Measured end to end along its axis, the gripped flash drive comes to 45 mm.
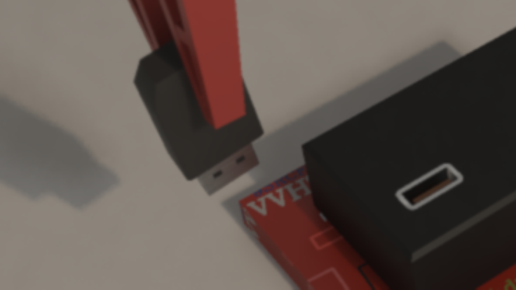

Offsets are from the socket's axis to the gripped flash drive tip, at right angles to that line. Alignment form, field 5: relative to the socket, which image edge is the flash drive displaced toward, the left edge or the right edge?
Left edge

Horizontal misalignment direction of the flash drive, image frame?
left

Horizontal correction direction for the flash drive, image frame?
right

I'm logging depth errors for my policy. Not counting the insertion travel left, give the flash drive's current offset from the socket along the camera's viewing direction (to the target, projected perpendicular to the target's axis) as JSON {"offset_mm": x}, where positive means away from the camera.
{"offset_mm": -8}

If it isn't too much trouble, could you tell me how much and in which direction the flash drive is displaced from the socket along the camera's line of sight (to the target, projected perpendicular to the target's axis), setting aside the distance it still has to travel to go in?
8 mm toward the camera

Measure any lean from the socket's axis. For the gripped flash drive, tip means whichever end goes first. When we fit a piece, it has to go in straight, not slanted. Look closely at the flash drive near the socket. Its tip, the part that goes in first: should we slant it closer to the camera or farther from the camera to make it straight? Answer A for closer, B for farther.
A

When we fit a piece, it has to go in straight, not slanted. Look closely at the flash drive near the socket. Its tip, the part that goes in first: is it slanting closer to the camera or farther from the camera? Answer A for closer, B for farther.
B

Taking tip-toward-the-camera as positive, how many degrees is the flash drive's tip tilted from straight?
-14 degrees

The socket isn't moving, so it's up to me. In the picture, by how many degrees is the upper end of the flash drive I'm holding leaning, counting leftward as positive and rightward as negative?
4°

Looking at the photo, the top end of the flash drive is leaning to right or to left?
left
